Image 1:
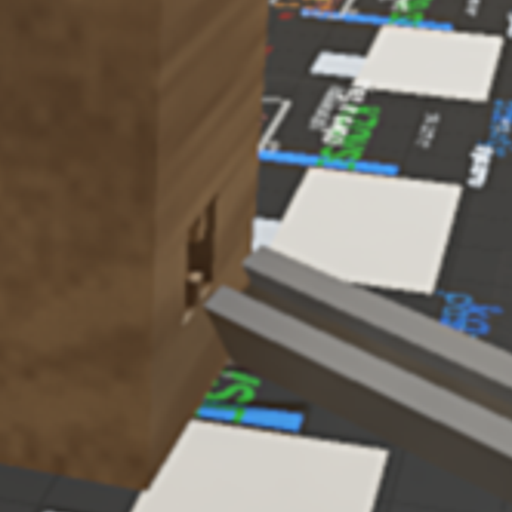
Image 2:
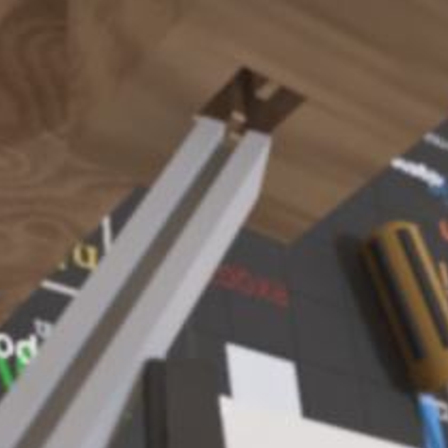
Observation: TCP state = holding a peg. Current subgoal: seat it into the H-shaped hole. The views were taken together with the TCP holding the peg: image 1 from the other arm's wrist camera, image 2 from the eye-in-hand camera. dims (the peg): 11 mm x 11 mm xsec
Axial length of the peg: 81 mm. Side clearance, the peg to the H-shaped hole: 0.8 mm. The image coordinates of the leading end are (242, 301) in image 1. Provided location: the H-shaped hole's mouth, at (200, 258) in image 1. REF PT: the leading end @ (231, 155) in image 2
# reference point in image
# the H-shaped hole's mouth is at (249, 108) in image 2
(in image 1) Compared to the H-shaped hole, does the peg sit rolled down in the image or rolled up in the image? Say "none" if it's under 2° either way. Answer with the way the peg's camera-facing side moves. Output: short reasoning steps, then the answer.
Across its leading end, its midline runs from (217, 329) to (267, 274)
Matched to the H-shaped hole, that would run from (214, 313) to (269, 290)
So it's rolled about 30° down in the image
Final answer: down
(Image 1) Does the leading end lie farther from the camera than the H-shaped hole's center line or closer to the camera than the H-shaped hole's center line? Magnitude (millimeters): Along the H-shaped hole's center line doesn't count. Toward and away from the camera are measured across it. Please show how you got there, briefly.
Image 1: leading end at (242, 301), H-shaped hole at (200, 258)
Image 2: leading end at (231, 155), H-shaped hole at (249, 108)
Let g be the gap along the axis, d the offset away from image 1's camera, and s the offset downward in image 1
s ≈ 4.5 mm
In image 1 it looks 5.9 mm out along the axis: 0.97 g + 0.24 d = 5.9
In image 2 it looks 6.6 mm out along the axis: 0.72 g + 0.65 d + 0.25 s = 6.6
Solving: g = 5.5 mm, d = 2.3 mm
Final answer: farther, 2.3 mm
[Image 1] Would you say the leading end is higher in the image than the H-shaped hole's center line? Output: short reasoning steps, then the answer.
Leading end at (242, 301), H-shaped hole at (200, 258)
Gap along the axis ≈ 5.6 mm
Pushed straight in, it lands at (199, 294)
Its miss has a component of 36.1 px down in the image
Scale that way ≈ 8.08 px/mm
Offset = 36.1 / 8.08 = 4.5 mm
Final answer: no
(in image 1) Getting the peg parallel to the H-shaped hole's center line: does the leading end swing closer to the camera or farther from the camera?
closer
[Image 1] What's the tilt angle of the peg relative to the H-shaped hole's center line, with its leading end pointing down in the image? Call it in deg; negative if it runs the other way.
-13
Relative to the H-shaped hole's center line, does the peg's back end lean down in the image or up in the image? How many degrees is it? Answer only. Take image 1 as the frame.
down, 13°
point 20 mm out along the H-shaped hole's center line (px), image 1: (360, 283)
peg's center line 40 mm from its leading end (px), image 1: (507, 427)
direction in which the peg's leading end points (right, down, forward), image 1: [-0.71, -0.39, 0.59]
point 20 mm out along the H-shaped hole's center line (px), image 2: (259, 210)
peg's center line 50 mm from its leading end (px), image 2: (102, 355)
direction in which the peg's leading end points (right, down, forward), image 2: [0.43, -0.66, 0.61]
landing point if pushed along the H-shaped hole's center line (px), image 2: (229, 128)
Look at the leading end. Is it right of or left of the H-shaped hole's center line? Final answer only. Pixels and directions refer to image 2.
left
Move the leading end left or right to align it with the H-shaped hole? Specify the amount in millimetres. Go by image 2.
right, 3.3 mm
